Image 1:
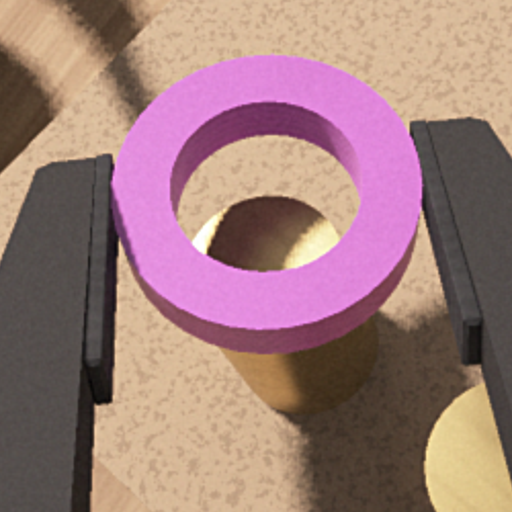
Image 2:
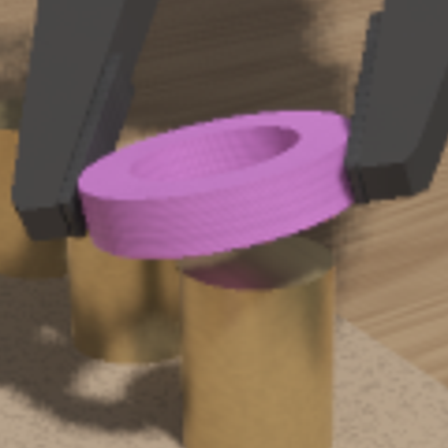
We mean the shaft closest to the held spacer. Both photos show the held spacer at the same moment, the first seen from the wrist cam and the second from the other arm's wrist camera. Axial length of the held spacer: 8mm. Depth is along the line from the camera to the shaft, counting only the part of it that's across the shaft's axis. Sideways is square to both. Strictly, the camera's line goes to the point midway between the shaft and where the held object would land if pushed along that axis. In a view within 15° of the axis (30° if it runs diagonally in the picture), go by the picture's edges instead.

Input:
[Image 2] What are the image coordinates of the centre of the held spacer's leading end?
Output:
(226, 210)
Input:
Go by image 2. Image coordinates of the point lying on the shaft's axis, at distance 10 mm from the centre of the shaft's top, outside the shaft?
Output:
(255, 185)
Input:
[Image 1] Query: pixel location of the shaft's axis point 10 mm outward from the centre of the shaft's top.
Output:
(240, 232)
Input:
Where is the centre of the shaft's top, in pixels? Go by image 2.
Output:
(255, 260)
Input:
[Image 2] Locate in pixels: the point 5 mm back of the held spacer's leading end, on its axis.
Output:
(218, 172)
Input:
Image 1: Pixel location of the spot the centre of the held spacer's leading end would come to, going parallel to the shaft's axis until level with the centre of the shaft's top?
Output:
(284, 242)
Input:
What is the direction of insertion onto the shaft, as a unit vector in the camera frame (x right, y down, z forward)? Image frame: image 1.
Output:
[0.24, 0.48, 0.84]
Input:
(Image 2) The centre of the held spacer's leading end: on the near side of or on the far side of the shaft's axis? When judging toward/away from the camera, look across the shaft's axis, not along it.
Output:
near side
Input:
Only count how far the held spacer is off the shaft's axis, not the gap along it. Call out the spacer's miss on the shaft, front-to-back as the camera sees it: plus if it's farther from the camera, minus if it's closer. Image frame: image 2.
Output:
-2.1 mm
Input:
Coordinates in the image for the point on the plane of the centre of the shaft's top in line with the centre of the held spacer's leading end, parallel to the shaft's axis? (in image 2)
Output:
(227, 266)
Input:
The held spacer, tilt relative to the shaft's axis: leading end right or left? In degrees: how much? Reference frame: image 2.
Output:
10° right
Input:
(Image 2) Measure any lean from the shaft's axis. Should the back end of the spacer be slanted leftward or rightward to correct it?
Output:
It should be slanted rightward.
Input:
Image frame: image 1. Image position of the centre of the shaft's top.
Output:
(262, 268)
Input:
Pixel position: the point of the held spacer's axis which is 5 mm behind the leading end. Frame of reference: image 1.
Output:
(266, 194)
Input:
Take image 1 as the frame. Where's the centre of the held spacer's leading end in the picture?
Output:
(269, 214)
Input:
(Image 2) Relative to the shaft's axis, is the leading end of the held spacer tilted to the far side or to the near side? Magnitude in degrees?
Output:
4° to the near side
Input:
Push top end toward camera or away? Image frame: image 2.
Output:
toward
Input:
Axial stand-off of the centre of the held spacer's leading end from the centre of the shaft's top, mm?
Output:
7.5 mm
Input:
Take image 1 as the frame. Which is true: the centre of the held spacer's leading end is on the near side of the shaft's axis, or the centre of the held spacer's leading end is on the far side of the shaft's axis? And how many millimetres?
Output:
1.6 mm to the far side
